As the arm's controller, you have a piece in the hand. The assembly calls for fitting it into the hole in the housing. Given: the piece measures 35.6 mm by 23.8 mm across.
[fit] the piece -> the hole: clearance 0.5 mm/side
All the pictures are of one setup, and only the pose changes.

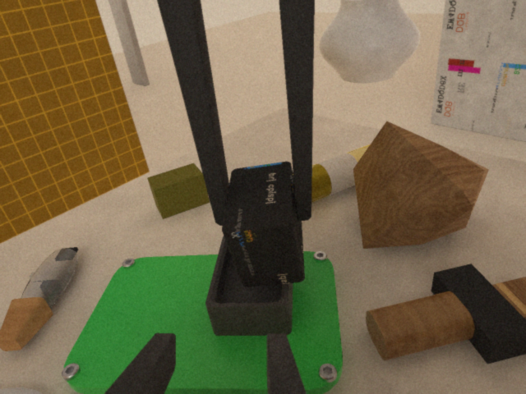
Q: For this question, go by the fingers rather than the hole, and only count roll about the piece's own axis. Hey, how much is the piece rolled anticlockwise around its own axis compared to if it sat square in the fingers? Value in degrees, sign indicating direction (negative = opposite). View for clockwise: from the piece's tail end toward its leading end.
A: 0

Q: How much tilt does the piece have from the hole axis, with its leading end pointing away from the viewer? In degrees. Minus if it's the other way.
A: 6

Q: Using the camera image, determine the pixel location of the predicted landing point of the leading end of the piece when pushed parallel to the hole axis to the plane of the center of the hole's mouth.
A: [274, 255]

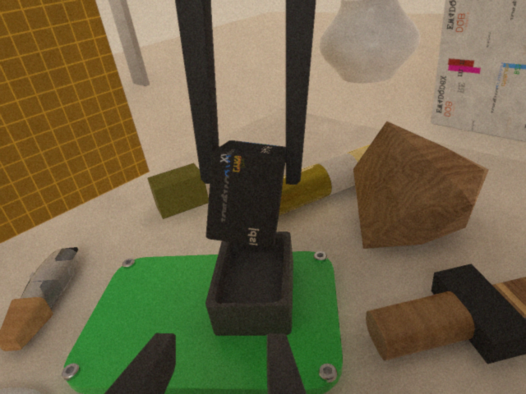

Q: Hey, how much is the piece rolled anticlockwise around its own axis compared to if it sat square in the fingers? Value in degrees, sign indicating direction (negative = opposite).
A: 1

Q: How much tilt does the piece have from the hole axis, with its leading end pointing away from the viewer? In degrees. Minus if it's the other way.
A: -16

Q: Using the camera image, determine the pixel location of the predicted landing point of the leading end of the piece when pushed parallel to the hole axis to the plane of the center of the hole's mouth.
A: [251, 261]

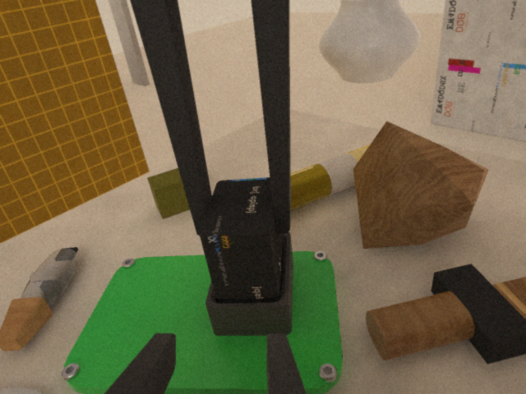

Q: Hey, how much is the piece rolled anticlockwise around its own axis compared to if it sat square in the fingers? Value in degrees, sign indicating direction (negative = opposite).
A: 0

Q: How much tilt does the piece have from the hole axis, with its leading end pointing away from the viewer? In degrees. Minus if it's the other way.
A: 0

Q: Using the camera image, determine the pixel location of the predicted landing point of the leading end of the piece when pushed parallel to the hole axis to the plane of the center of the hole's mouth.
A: [251, 265]

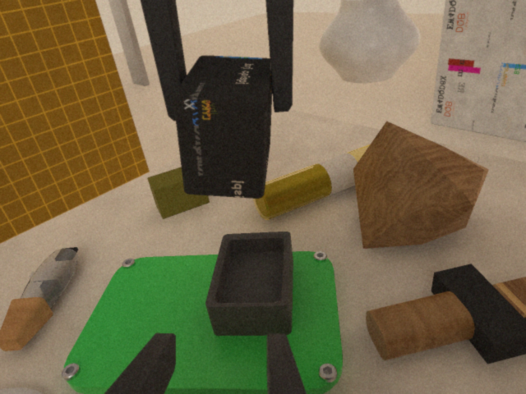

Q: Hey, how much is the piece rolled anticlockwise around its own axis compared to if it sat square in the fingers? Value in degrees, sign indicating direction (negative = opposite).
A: -6

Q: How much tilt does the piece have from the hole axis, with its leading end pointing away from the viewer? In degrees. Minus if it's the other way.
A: 5

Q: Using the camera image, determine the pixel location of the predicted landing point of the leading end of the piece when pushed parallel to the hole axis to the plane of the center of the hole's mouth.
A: [250, 270]

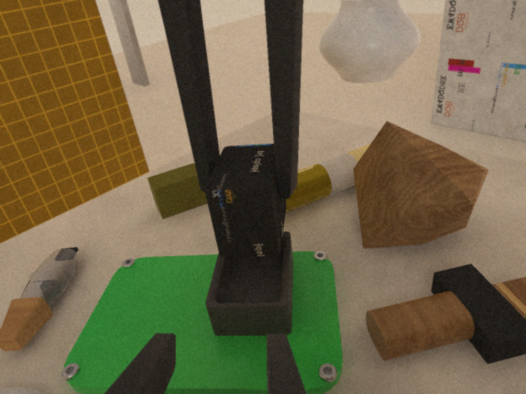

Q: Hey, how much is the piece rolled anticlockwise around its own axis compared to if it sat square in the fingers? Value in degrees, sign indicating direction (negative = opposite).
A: 10

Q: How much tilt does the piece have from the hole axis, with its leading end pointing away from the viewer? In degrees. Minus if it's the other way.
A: -1

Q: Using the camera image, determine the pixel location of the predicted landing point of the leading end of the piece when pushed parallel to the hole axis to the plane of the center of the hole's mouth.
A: [258, 245]

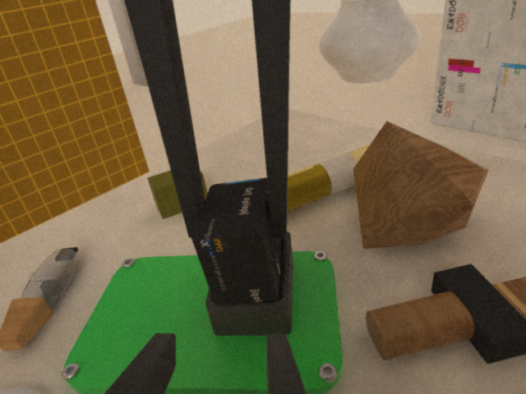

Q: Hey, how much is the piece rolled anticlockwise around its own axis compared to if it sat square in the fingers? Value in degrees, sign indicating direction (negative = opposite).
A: 0

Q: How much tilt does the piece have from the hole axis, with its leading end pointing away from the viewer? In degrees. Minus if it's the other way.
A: -2

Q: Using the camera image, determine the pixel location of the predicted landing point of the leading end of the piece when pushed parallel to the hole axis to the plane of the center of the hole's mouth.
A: [250, 270]

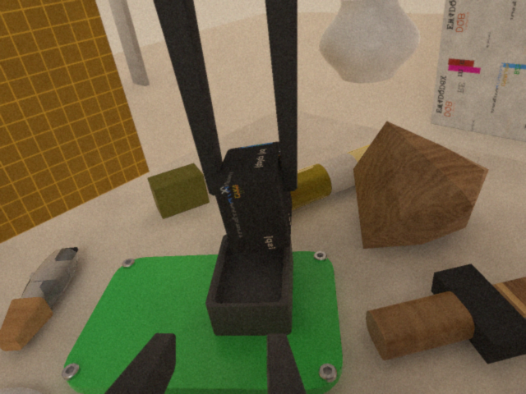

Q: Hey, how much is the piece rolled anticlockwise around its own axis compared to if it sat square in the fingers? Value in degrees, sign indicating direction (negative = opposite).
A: 0

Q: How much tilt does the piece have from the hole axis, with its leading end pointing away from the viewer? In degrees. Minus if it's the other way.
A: -4

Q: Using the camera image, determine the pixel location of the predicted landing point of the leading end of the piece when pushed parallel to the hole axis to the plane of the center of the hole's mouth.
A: [265, 236]

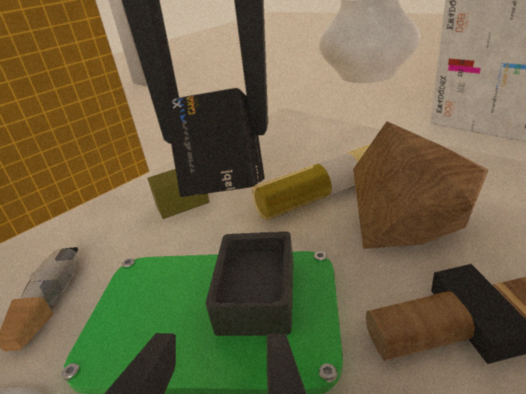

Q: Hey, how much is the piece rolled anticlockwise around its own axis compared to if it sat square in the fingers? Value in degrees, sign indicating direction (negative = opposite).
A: -1

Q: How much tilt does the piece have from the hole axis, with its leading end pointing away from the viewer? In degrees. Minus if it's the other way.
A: -27

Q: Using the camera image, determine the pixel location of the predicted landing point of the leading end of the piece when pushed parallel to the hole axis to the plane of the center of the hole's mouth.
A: [242, 265]
